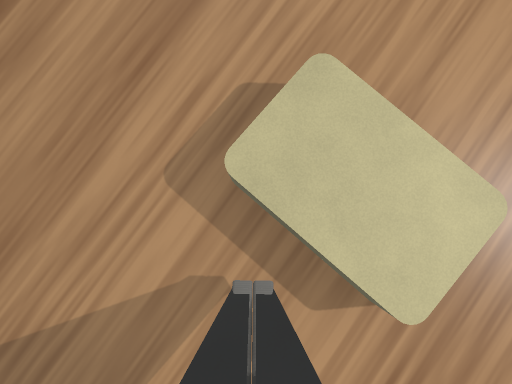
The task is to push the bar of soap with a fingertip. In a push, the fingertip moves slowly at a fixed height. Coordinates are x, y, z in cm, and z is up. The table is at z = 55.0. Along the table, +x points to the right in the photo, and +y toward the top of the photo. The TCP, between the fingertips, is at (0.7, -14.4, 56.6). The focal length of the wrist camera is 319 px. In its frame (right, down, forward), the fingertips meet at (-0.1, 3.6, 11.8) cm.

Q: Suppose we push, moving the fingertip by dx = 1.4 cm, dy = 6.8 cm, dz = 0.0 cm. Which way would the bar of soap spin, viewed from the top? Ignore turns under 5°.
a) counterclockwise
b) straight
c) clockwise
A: c
